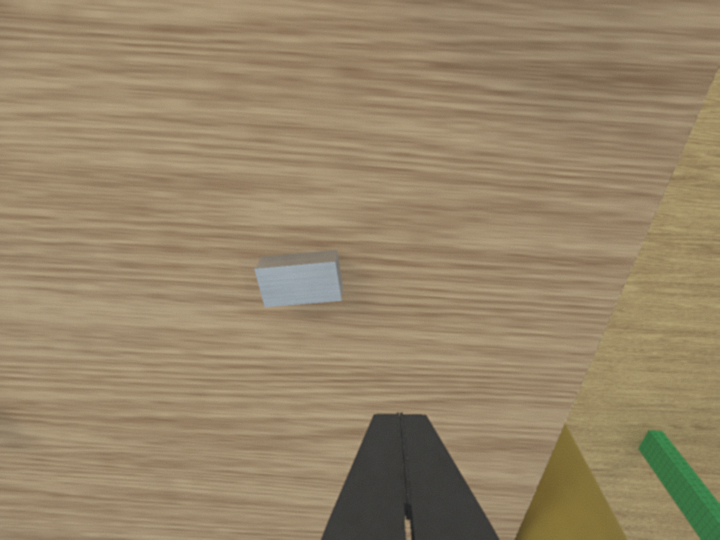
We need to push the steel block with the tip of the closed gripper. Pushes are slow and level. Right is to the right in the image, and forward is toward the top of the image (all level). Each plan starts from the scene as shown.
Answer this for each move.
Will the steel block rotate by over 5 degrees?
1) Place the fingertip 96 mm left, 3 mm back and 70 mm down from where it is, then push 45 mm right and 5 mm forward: Yes
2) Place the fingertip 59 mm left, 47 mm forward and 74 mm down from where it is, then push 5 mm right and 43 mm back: Yes
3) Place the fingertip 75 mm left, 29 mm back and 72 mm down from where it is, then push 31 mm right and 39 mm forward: Yes
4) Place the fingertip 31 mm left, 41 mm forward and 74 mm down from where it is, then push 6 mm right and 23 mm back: Yes
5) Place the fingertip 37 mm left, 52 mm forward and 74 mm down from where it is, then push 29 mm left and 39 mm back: Yes
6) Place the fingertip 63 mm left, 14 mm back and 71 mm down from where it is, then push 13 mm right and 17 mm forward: Yes
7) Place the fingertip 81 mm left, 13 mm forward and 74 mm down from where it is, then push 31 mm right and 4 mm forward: Yes
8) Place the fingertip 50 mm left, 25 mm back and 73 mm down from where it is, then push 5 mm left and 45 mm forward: Yes
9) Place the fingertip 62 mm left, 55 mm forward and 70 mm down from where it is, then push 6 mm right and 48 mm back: Yes
